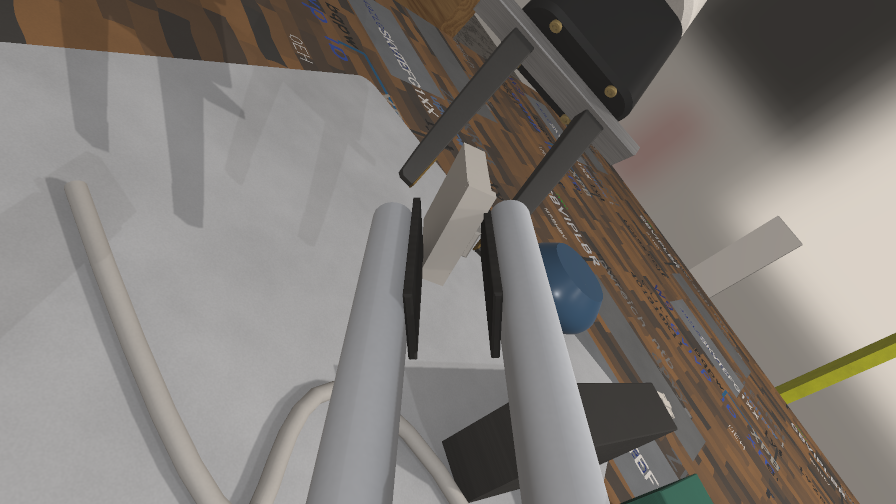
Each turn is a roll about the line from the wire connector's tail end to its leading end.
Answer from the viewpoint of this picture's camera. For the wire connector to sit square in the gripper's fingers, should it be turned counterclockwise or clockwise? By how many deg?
Counterclockwise, 27 deg
